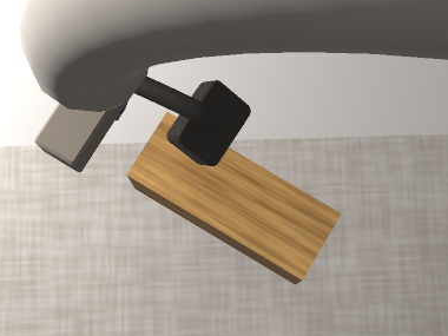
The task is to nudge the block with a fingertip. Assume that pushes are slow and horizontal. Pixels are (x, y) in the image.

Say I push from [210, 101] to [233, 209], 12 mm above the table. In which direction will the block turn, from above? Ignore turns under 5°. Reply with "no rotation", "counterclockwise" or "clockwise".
counterclockwise
